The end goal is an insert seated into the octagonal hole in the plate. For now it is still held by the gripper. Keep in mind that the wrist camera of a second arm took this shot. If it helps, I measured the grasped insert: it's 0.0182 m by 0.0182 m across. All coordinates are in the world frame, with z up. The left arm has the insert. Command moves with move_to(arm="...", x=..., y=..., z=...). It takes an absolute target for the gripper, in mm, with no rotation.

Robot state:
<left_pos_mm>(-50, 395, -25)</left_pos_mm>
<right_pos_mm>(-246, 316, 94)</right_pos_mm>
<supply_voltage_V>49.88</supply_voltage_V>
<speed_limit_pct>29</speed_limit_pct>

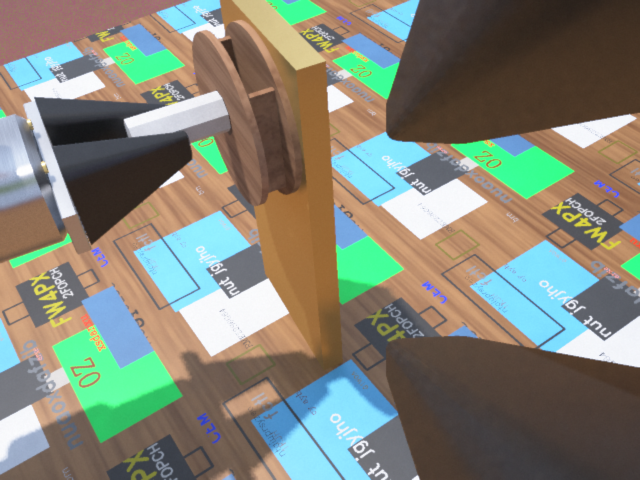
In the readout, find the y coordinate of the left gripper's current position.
395

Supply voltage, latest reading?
49.88 V
